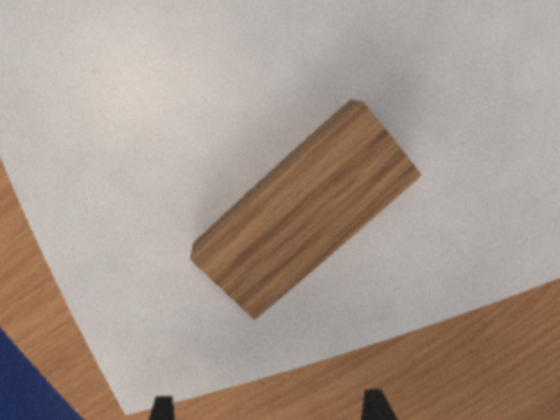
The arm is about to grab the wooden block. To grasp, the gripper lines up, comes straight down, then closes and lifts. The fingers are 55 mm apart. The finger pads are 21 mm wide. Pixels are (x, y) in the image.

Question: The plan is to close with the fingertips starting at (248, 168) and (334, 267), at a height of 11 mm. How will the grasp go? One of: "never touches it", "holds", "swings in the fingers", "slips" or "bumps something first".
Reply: holds
